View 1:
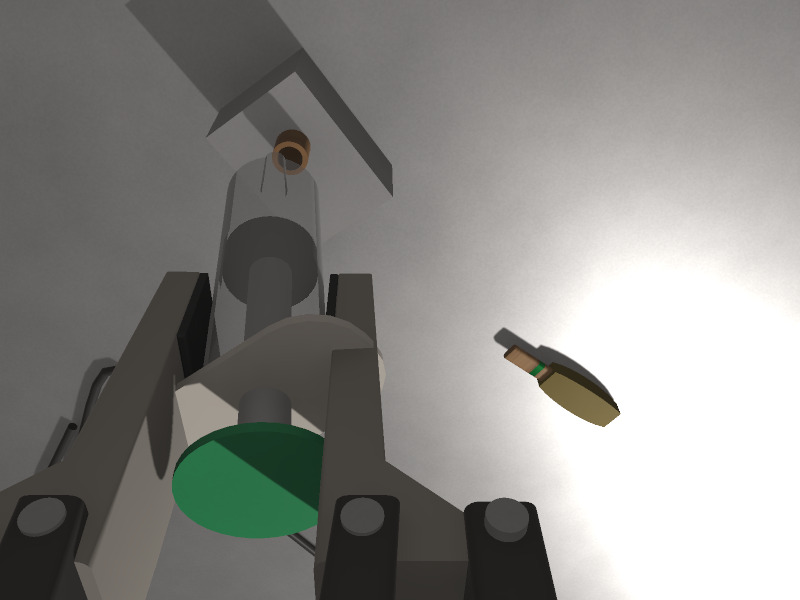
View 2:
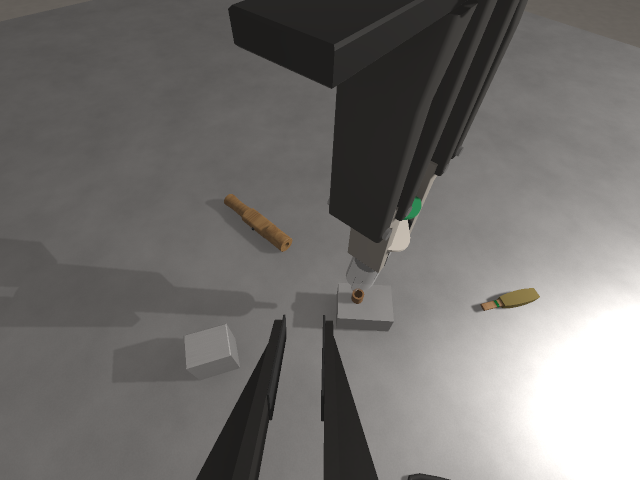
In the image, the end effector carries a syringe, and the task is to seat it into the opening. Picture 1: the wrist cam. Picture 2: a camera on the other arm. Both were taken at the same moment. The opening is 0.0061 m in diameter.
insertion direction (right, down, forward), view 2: [-0.02, 0.58, 0.81]
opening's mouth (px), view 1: (289, 158)
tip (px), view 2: (354, 288)
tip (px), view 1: (275, 160)
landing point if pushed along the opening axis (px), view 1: (279, 146)
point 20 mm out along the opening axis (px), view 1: (280, 195)
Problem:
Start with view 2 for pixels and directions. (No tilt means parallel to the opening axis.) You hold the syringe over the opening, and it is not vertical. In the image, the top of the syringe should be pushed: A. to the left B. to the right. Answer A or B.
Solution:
A
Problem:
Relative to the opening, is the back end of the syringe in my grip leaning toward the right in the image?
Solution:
Yes
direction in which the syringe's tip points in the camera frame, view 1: [-0.11, -0.63, 0.77]
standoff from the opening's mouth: 8.1 mm
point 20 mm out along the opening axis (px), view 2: (361, 280)
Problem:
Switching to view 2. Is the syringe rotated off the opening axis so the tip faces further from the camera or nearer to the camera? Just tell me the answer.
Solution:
nearer
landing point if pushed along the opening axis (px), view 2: (353, 293)
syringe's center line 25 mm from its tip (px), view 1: (272, 220)
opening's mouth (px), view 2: (358, 293)
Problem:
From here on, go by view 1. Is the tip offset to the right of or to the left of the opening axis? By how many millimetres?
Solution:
left, 3.1 mm
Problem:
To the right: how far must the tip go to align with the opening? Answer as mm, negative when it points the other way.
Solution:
3.1
